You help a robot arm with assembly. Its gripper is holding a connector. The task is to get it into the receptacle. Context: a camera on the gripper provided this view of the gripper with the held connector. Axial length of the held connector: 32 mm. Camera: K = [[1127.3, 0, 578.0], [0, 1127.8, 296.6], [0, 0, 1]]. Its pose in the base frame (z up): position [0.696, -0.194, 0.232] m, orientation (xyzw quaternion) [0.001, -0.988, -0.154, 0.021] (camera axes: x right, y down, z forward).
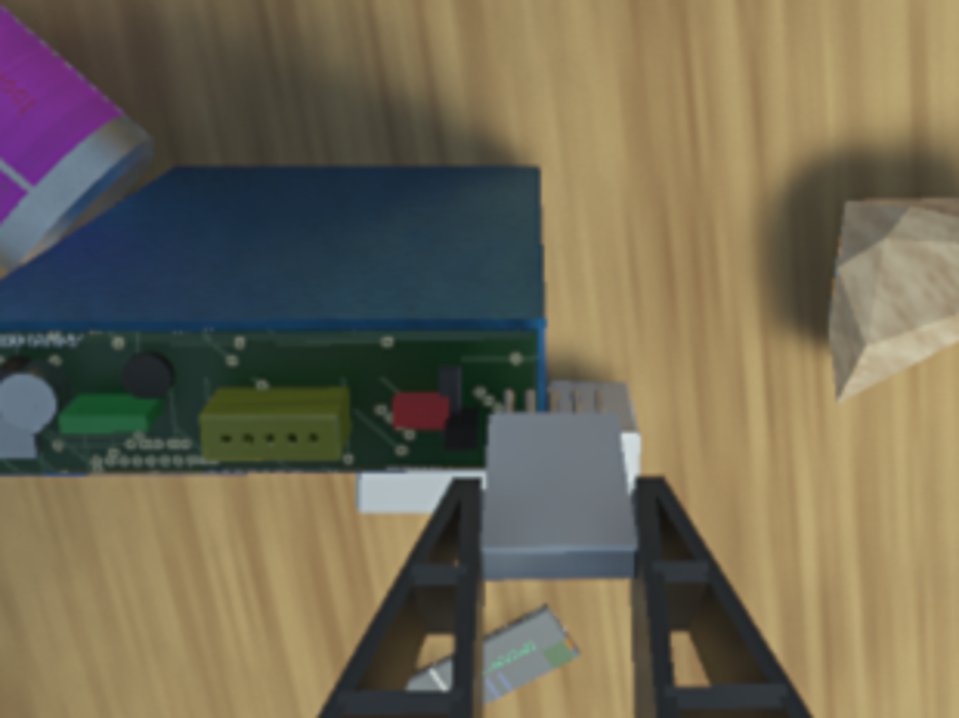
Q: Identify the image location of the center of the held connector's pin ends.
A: [553, 393]
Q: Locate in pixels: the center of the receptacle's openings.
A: [269, 439]
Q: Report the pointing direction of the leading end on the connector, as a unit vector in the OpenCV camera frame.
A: [-0.04, -0.39, 0.92]
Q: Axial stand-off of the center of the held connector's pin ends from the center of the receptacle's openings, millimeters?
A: 3 mm
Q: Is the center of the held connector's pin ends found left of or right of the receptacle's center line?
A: Right
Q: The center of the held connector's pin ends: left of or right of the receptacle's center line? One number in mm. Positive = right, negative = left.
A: 30
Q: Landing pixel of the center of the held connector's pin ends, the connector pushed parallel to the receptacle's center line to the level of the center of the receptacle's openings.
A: [552, 383]
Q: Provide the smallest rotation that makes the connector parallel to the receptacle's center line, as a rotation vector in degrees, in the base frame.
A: [5, 0, 0]
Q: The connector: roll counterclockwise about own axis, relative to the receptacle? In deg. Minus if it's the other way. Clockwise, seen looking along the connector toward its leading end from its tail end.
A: 0
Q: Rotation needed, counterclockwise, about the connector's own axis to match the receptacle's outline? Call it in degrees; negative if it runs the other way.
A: 0
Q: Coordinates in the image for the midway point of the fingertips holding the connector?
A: [557, 495]
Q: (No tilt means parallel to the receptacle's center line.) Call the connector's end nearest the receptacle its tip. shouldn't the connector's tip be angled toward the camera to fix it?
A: no
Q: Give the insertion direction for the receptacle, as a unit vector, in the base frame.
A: [0.00, 0.00, -1.00]
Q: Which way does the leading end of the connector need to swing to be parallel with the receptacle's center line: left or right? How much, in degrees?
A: 1 degree right
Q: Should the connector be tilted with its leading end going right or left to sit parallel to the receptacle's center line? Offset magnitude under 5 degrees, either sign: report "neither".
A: neither
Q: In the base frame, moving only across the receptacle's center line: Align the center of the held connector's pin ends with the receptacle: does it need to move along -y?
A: No
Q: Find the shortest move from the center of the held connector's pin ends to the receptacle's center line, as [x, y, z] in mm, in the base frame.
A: [33.2, 6.8, 0.0]
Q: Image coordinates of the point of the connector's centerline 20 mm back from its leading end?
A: [556, 488]
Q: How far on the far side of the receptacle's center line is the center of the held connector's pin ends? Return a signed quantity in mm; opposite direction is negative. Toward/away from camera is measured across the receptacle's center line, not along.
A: -15
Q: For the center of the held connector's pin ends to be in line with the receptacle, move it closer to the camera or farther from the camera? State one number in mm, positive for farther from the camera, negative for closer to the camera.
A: 15
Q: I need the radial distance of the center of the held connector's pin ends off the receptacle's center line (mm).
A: 34
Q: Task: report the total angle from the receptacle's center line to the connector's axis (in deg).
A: 5
